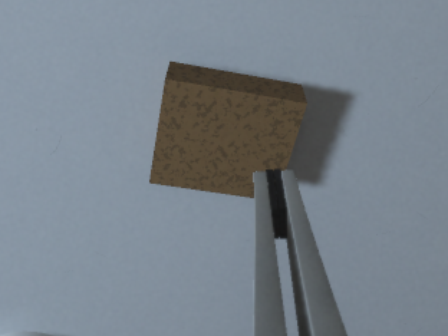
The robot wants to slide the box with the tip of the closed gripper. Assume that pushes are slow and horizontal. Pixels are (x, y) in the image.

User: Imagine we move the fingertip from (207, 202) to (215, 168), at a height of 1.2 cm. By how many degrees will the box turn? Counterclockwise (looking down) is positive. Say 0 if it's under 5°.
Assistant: 0
